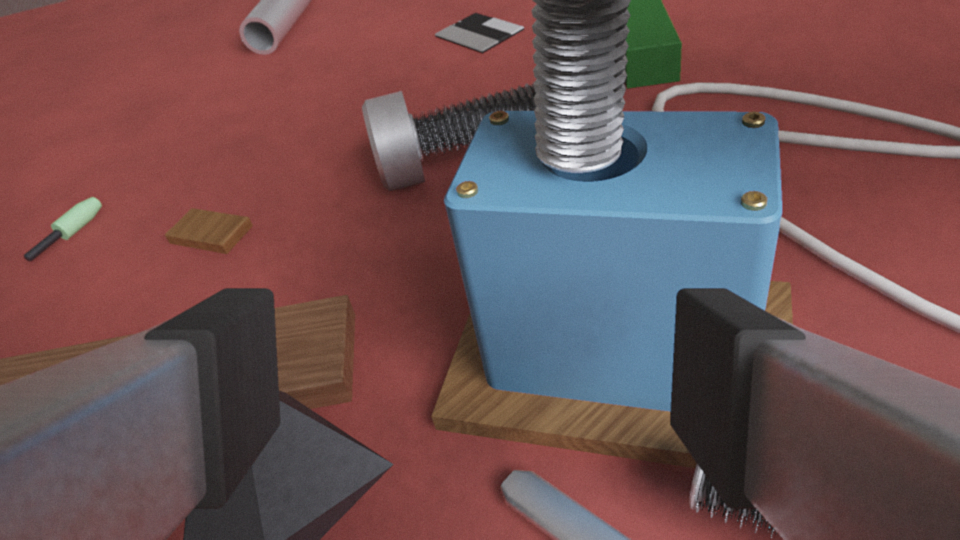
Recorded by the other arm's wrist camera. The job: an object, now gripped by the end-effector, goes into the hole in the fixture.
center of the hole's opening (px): x=593, y=149
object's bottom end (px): x=578, y=151
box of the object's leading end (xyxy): [539, 132, 618, 173]
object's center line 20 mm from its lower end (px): x=579, y=70
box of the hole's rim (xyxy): [548, 125, 638, 176]
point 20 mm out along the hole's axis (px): x=589, y=73
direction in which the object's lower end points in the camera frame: [0.08, 0.76, 0.64]
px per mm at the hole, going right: 4.3
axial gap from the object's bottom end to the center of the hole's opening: 3 mm
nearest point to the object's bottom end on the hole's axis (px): x=592, y=140
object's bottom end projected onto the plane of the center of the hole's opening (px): x=579, y=161
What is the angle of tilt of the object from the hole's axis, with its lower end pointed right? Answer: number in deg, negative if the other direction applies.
-4
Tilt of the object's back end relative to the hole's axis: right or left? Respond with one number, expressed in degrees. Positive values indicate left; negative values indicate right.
-4
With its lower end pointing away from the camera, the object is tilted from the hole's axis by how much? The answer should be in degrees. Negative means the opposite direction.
-3
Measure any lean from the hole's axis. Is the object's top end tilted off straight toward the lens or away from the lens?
Away from the lens, 3 degrees.
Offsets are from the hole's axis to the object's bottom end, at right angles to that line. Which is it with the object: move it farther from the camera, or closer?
Move it farther from the camera, 4 mm.
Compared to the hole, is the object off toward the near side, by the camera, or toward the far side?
Toward the near side, 4 mm.
